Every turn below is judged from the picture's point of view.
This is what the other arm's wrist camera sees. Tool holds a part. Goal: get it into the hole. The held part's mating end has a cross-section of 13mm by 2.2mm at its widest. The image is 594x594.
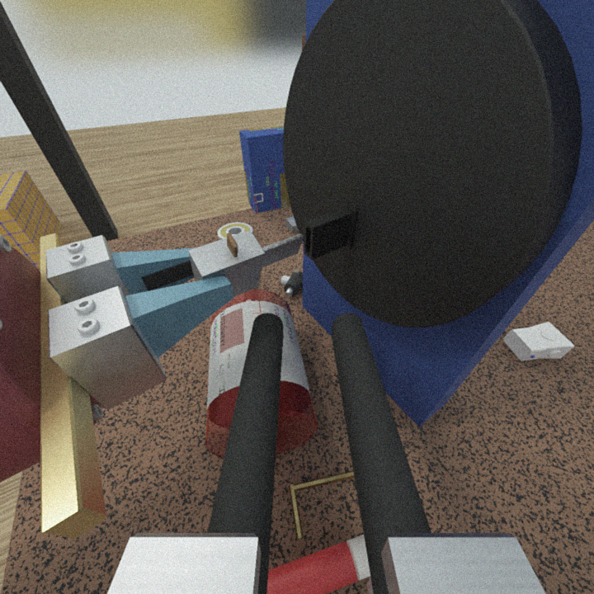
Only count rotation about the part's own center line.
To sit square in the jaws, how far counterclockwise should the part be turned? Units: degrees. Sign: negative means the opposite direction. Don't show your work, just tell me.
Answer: 23
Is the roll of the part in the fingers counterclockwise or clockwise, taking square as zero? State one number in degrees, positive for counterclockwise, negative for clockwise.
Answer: -23
